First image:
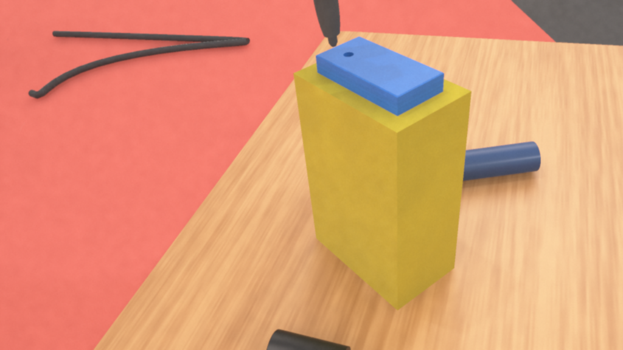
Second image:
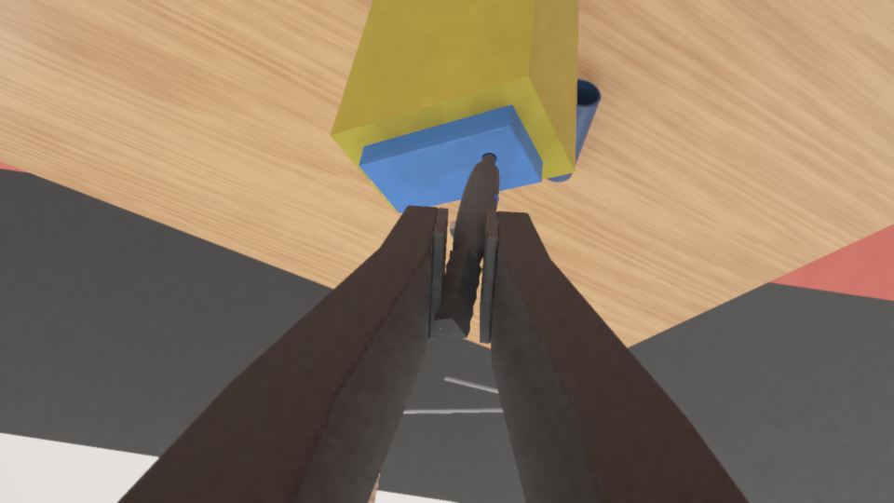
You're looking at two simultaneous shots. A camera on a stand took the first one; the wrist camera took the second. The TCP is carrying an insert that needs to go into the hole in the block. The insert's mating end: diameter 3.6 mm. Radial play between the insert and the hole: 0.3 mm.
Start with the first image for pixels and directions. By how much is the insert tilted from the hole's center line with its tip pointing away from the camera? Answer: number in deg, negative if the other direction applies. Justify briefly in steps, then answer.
Tip at [333, 45]
10 mm back along its center line: [329, 22]
If it were straight, that would be at [331, 20]
The difference has a component of 0.9 px towards the camera
At about 1.09 px/mm, that's 0.9 / 1.09 = 0.8 mm
Its tail end leans asin(0.8 / 10) = 5° that way, so its tip points away from the camera
So: 5

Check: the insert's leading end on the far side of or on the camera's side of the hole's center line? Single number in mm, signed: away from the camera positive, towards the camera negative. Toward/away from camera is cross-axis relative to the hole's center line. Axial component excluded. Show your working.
The first image: tip at [333, 45], hole at [348, 54]
The second image: tip at [489, 157], hole at [489, 158]
Let g be the gap along the axis, d the offset away from the first image's camera, and s the offset to the right in the first image
s ≈ -5.5 mm
In the first image it looks 3.8 mm out along the axis: 0.9 g + 0.45 d + 0.01 s = 3.8
In the second image it looks 0.0 mm across the axis (right is positive): 0.99 d - 0.15 s = 0.0
Solving: g = 4.7 mm, d = -0.8 mm
So: -0.8

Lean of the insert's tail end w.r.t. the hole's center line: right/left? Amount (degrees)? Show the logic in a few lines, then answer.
Tip at [333, 45]
10 mm back along its center line: [329, 22]
If it were straight, that would be at [331, 20]
The difference has a component of 2.1 px left
At about 2.68 px/mm, that's 2.1 / 2.68 = 0.8 mm
Its tail end leans asin(0.8 / 10) = 5° that way, so its tip points right
So: 5° left

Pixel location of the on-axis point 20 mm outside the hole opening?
[345, 4]

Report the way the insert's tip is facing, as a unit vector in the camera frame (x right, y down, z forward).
[0.18, 0.71, 0.68]

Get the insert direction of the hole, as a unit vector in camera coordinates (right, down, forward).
[0.11, 0.77, 0.62]

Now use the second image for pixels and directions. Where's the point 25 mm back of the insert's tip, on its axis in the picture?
[473, 228]

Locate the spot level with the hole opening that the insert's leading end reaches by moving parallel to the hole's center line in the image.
[491, 143]

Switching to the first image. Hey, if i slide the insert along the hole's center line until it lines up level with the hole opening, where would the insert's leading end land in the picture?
[334, 56]
